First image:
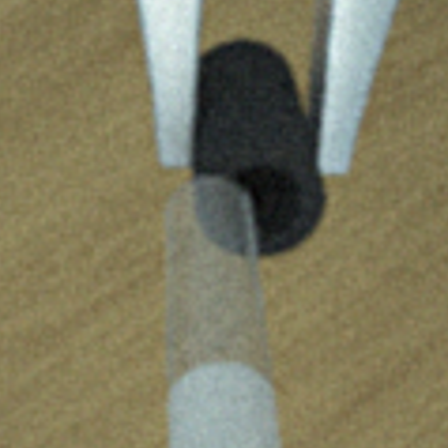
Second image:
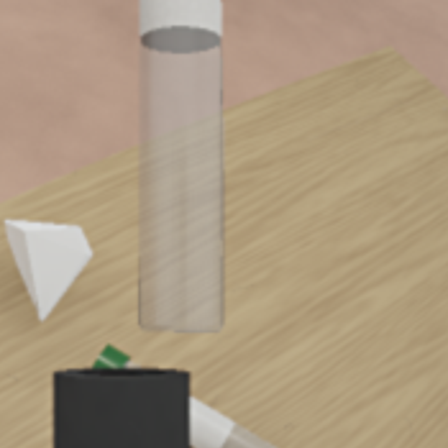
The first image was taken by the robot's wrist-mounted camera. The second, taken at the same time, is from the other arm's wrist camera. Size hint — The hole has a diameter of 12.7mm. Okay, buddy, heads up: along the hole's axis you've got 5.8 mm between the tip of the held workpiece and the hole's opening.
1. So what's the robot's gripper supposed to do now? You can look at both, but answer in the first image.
Shift the held workpiece 7.7 mm to the right and 3.5 mm away from the viewer. Then guide it straight in.
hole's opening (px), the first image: (261, 202)
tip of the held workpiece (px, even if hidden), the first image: (208, 209)
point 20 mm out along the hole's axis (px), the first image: (273, 277)
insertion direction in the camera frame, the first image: [-0.02, -0.55, 0.83]
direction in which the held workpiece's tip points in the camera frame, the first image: [-0.01, -0.56, 0.83]
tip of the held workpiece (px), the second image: (181, 331)
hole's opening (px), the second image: (121, 372)
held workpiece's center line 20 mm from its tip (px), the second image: (181, 190)
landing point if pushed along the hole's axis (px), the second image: (181, 373)
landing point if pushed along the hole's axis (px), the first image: (206, 189)
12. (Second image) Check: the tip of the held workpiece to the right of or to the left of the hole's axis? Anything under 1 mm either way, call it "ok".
right
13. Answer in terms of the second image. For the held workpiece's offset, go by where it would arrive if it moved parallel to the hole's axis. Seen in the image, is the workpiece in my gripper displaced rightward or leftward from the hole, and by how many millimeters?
Rightward, 8.4 mm
